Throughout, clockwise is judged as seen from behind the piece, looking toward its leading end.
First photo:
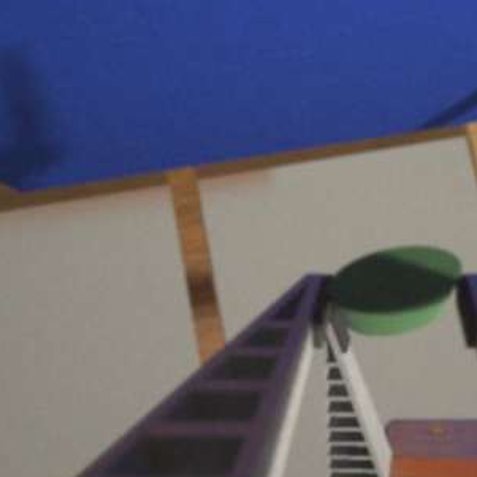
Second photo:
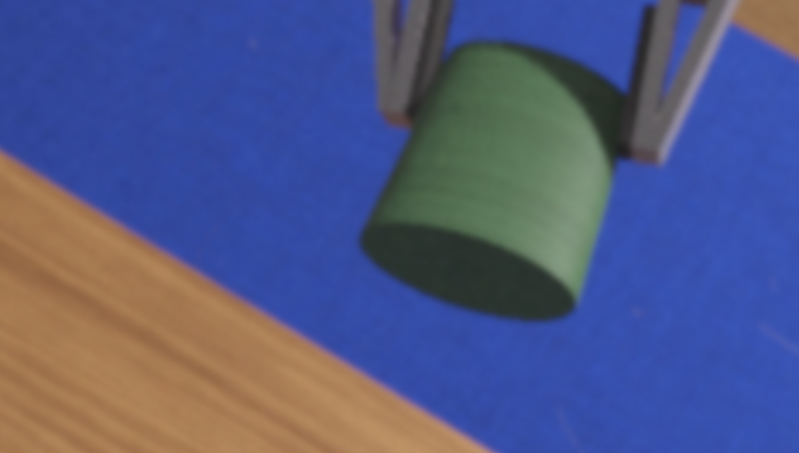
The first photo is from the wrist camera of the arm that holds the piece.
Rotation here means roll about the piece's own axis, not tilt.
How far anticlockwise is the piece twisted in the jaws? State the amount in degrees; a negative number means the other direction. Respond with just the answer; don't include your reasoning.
12

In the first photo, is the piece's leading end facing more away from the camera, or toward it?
away

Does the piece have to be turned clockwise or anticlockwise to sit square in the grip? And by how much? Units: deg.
clockwise, 12 degrees
